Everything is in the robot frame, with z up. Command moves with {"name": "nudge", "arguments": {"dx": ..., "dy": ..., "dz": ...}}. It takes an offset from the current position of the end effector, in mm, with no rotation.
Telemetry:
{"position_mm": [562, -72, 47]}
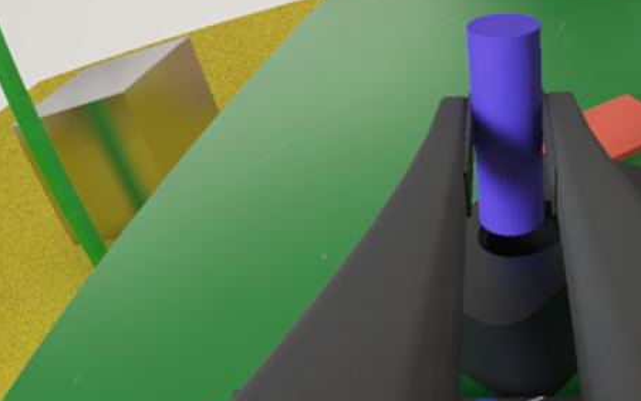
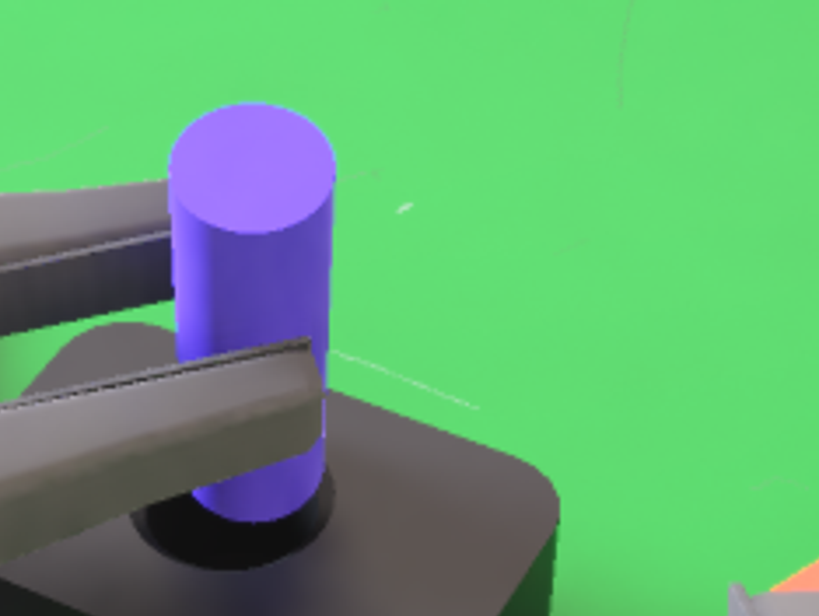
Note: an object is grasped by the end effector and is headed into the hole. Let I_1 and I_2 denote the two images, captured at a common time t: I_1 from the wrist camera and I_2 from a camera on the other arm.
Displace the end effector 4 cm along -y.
{"name": "nudge", "arguments": {"dx": 0, "dy": -40, "dz": 0}}
